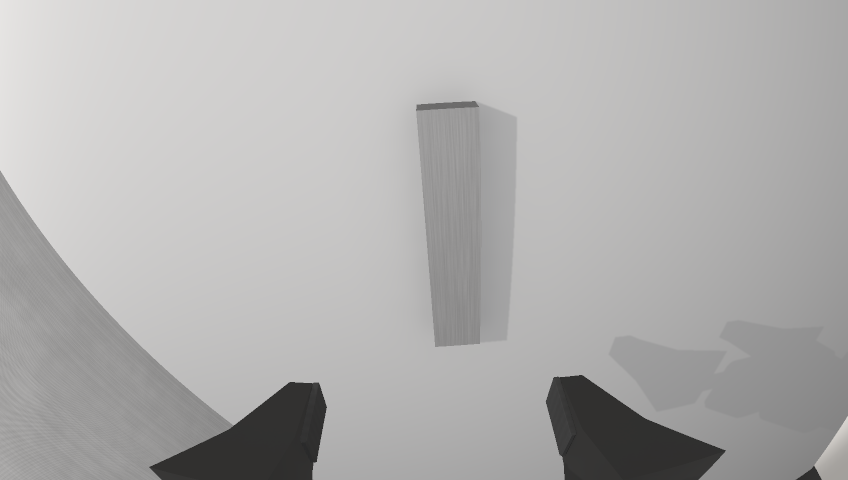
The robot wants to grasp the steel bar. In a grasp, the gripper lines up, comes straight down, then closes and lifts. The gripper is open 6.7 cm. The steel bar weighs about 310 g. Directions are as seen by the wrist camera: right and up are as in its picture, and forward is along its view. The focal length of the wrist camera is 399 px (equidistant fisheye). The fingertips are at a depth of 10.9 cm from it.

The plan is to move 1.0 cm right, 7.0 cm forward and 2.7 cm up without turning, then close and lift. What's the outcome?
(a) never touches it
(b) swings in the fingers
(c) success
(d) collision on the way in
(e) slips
a

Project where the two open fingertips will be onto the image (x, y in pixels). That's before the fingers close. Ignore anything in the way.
(381, 280) and (527, 276)

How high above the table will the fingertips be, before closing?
2.2 cm

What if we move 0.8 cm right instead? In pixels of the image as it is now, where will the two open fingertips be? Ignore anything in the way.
(348, 395) and (572, 387)

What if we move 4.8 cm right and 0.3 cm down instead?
(487, 404) and (679, 380)
